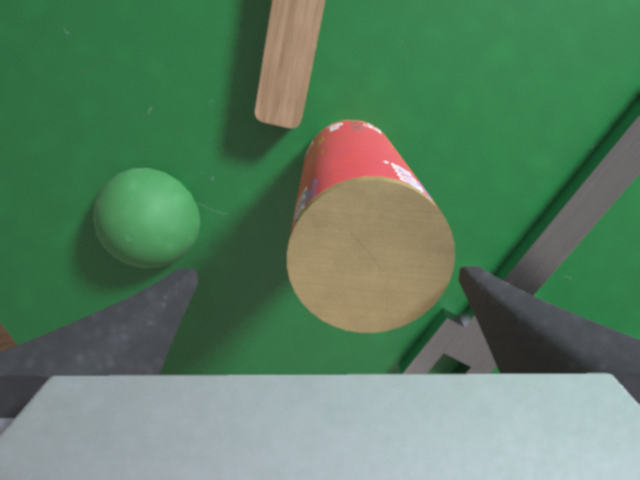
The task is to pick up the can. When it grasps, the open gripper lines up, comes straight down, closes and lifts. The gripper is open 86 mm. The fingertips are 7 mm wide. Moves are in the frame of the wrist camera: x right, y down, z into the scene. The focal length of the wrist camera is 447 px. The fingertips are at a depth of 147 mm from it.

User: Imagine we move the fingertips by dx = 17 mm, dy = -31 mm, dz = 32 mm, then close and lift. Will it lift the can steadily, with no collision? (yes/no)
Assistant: yes

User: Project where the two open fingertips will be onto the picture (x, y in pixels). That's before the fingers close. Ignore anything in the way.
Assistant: [260, 191] and [475, 189]

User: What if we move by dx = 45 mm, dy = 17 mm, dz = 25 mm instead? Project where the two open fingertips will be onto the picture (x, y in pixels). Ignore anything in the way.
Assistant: [330, 315] and [555, 314]

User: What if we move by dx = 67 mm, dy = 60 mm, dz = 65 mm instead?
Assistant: [374, 390] and [556, 390]
